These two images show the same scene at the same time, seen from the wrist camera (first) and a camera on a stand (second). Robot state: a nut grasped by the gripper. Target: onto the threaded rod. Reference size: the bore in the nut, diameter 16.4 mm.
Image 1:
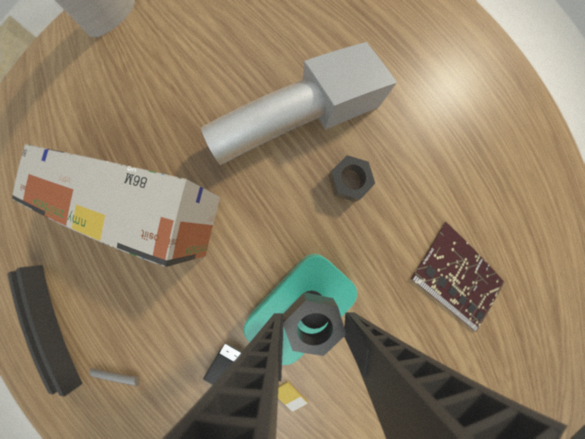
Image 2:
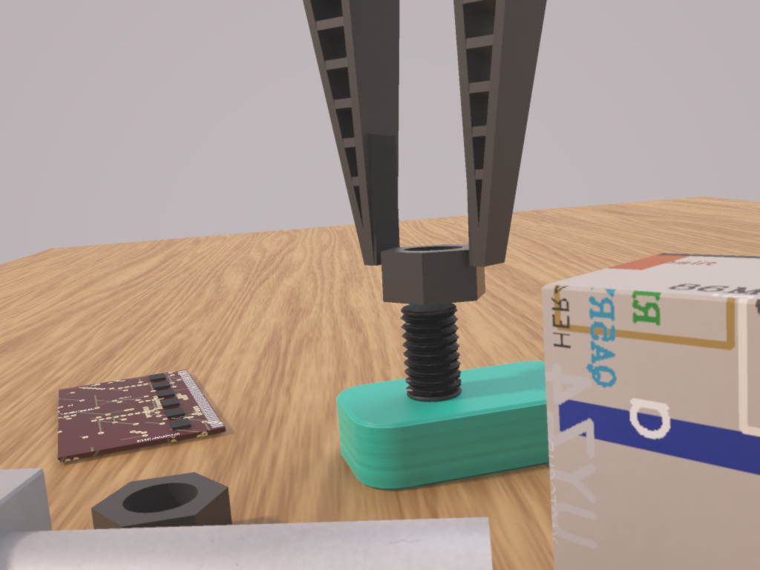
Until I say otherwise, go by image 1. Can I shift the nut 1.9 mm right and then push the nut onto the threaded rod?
Not yet. Swing the nut's back end 3 deg toward the camera, pivoting on its leading end. Then make that move, and slide it straight on.
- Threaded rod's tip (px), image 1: (315, 315)
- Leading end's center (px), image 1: (312, 318)
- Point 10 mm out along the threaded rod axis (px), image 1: (317, 321)
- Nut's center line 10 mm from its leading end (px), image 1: (314, 326)
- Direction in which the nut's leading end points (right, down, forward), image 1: [-0.02, 0.01, 1.00]
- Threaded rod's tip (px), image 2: (428, 306)
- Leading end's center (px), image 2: (435, 297)
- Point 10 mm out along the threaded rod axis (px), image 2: (426, 270)
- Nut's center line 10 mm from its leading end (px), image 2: (433, 261)
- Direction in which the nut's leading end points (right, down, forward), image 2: [0.05, 0.99, 0.11]
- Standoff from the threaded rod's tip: 2.3 mm
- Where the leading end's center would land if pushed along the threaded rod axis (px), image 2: (435, 305)
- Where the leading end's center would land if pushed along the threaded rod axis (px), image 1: (311, 317)
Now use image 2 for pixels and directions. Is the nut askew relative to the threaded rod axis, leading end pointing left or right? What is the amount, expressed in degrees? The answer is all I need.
1 deg left
